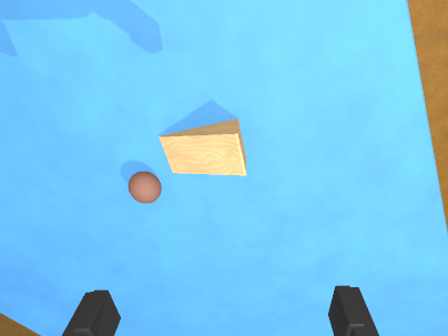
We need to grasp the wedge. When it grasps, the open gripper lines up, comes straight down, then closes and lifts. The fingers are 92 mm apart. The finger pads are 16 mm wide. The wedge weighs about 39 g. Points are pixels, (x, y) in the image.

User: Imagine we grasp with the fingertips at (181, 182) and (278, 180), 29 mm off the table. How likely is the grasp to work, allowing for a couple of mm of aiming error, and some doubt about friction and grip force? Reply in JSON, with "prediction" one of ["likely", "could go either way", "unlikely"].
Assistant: {"prediction": "unlikely"}
